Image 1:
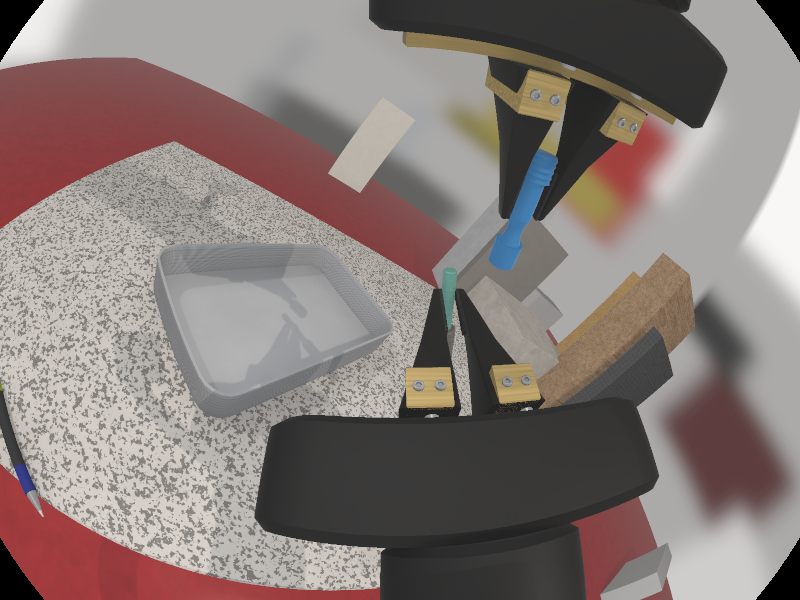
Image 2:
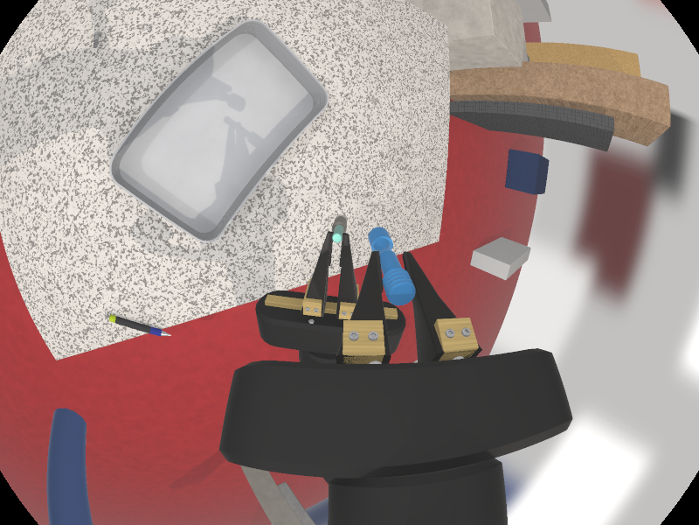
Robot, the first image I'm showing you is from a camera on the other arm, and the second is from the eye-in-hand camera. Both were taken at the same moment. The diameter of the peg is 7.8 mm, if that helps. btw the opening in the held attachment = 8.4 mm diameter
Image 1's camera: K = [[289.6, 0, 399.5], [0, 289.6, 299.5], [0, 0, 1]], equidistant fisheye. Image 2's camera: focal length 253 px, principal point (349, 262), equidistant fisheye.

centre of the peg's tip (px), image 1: (450, 269)
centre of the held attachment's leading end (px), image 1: (500, 261)
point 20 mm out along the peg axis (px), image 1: (453, 235)
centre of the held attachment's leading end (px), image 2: (378, 236)
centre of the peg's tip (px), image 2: (337, 238)
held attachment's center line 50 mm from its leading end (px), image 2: (394, 275)
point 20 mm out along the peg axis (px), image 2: (335, 244)
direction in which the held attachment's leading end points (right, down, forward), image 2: [-0.10, -0.56, 0.83]
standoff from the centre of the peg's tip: 3 mm
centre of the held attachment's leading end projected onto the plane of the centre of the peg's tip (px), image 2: (377, 235)
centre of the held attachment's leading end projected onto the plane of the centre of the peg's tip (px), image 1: (500, 266)
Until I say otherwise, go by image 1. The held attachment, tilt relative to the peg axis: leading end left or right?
left
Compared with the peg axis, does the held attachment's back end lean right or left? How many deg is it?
right, 11.4°
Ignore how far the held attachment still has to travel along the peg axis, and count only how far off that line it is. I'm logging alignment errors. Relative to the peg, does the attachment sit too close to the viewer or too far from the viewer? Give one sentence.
It sits too far from the viewer.
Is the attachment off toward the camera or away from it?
away
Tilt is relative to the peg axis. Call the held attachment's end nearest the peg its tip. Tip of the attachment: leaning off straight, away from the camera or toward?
Away
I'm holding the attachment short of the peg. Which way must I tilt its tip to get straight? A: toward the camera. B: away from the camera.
A
